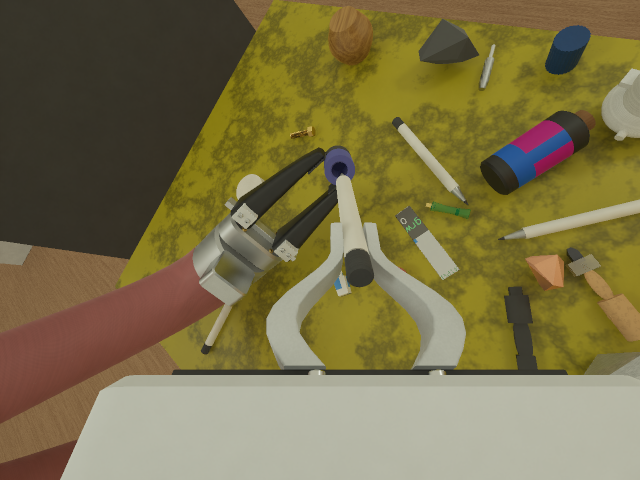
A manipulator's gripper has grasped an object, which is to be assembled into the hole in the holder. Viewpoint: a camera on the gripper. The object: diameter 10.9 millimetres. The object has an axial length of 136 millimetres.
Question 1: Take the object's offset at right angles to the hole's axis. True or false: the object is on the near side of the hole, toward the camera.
False
